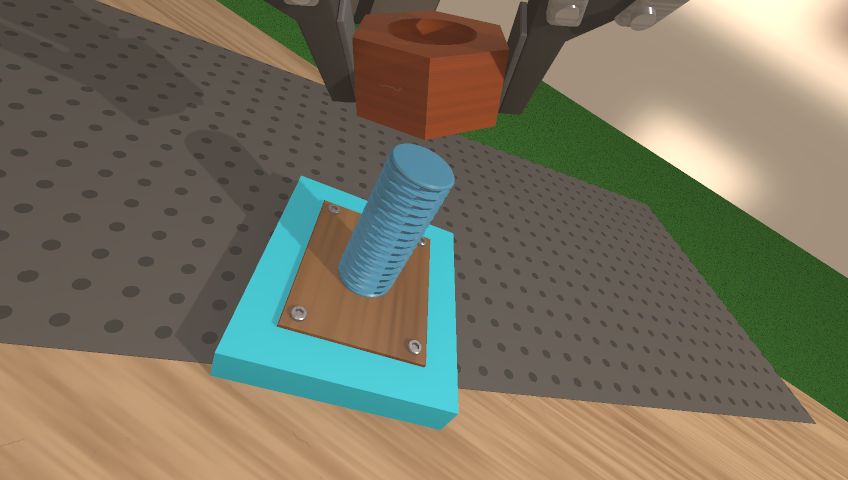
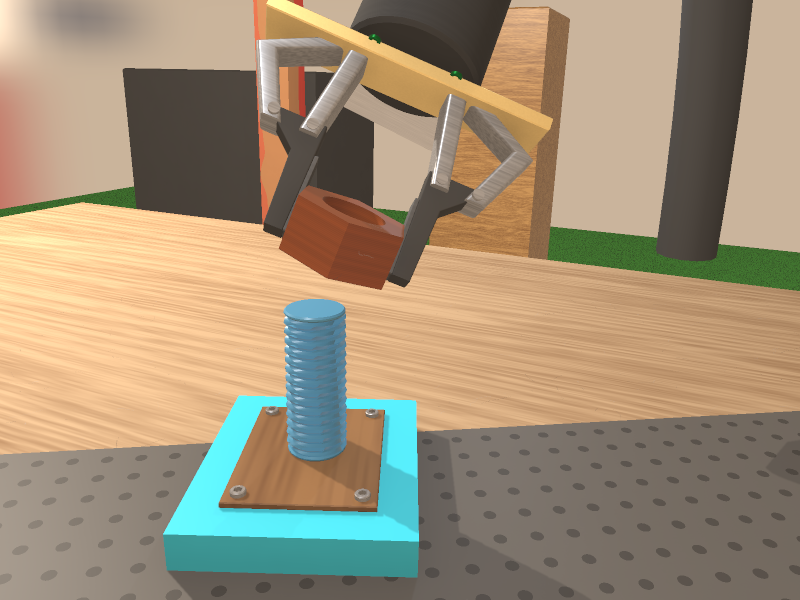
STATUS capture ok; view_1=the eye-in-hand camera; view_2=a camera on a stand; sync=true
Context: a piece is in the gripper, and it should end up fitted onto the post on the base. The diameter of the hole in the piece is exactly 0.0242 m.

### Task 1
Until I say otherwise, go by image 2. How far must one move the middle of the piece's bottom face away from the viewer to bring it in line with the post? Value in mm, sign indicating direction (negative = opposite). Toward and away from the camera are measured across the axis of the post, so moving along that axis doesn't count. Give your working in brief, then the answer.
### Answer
Image 2: bottom at (333, 261), post at (314, 307)
Image 1: bottom at (427, 104), post at (424, 164)
Let g be the gap along the axis, d the offset away from image 2's camera, and s the offset to the right in image 2
s ≈ 7.2 mm
In image 2 it looks 16.7 mm out along the axis: 0.95 g + 0.33 d - 0.01 s = 16.7
In image 1 it looks 15.7 mm out along the axis: 0.88 g - 0.45 d - 0.16 s = 15.7
Solving: g = 18.3 mm, d = -1.7 mm
Final answer: 1.7

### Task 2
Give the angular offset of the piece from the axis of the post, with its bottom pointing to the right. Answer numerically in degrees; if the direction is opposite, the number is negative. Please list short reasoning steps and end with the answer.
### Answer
Bottom at (333, 261)
20 mm back along its center line: (353, 211)
If it were straight, that would be at (333, 207)
The difference has a component of 20.4 px to the right
At about 2.82 px/mm, that's 20.4 / 2.82 = 7.2 mm
Its top leans asin(7.2 / 20) = 21° that way, so its bottom points to the left
Final answer: -21
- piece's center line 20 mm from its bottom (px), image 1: (432, 32)
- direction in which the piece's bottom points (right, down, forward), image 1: [-0.07, 0.75, 0.66]
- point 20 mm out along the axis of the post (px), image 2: (313, 256)
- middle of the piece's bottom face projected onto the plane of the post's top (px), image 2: (334, 309)
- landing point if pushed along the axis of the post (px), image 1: (403, 154)

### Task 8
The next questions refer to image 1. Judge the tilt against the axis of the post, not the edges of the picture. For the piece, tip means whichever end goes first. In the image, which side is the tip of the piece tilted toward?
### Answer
Right

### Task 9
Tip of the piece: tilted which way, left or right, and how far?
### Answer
21° to the right
